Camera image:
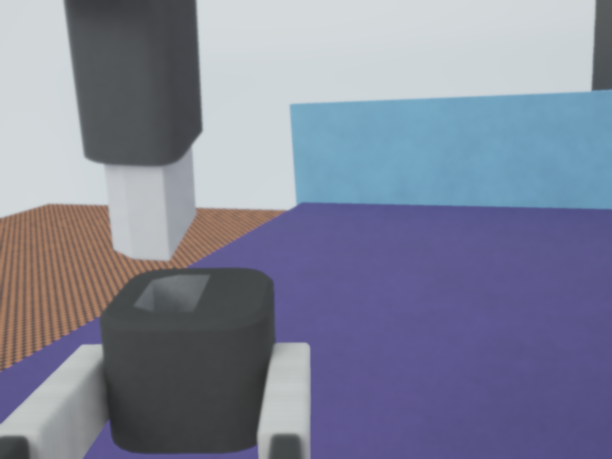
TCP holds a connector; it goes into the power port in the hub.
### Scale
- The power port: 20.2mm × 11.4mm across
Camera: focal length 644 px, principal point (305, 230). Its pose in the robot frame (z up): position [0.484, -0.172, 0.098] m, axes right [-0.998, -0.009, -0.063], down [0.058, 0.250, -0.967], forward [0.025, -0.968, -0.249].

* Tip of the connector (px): (155, 235)
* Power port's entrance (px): (172, 292)
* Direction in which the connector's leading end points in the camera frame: [-0.02, 0.90, 0.43]
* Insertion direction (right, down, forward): [0.01, 0.97, 0.26]
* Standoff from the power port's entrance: 11 mm
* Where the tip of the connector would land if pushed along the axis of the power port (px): (159, 292)
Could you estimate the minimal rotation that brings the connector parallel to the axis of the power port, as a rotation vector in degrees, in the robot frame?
[11, 2, 0]
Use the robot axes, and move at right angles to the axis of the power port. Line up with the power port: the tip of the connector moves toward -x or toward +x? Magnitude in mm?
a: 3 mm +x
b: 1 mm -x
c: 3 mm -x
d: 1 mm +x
c
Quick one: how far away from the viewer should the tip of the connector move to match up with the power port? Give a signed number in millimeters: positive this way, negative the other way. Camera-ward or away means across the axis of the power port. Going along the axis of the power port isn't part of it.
-1
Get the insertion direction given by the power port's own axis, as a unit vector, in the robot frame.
[0.05, -0.01, -1.00]
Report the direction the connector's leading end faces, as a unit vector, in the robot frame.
[0.09, -0.19, -0.98]
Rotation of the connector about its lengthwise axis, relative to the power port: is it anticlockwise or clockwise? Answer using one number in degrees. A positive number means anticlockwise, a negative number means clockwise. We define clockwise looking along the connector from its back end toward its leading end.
-4
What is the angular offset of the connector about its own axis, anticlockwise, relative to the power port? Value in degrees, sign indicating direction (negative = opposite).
-4
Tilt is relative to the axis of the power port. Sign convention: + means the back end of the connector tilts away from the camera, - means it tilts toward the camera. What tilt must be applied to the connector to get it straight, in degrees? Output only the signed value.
+11
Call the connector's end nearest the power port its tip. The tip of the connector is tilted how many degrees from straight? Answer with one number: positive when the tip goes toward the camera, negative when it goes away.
-11°
